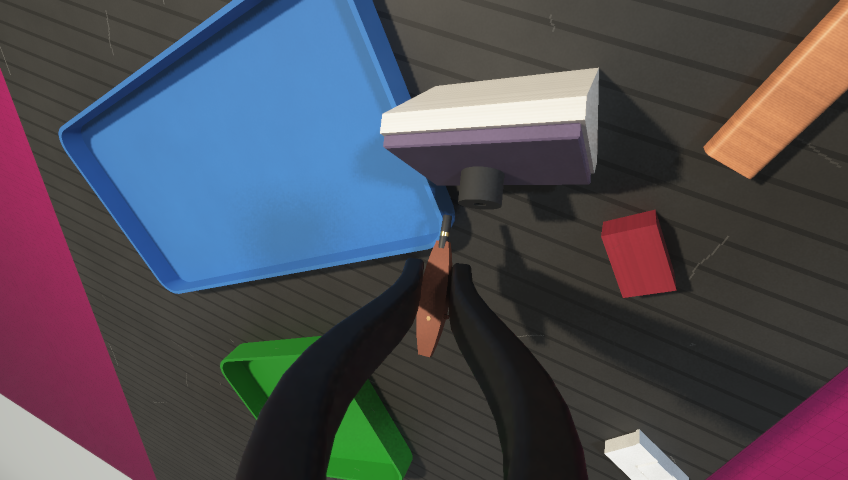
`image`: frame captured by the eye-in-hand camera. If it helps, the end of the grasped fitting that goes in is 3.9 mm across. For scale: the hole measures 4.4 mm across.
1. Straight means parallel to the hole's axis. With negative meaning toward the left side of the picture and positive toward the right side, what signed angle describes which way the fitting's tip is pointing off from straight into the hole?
+3°
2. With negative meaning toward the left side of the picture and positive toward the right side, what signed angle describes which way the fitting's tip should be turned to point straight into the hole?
-3°
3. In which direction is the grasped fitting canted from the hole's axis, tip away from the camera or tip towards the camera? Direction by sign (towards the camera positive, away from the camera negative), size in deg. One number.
4
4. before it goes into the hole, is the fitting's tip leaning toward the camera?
yes
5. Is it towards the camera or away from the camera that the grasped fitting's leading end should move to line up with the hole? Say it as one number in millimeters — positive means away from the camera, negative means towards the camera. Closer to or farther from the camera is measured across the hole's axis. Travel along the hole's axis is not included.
-19.7
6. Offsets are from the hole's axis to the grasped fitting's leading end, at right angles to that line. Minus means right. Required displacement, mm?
-12.0 mm
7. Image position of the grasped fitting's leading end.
(447, 215)
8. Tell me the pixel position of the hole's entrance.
(479, 204)
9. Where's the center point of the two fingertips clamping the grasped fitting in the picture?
(437, 278)
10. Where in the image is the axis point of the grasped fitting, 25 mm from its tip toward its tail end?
(438, 274)
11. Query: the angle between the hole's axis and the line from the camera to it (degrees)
77
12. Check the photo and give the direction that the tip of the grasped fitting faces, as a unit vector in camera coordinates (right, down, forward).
[0.16, -0.99, 0.04]
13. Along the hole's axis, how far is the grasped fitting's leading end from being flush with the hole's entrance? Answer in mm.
1.4 mm
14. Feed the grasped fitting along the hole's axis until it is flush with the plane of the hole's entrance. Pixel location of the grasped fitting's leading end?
(448, 212)
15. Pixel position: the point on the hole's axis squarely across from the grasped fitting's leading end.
(479, 208)
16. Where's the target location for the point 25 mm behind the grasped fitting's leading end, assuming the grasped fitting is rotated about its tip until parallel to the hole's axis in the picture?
(441, 274)
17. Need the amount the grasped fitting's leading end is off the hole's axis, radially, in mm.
23.1
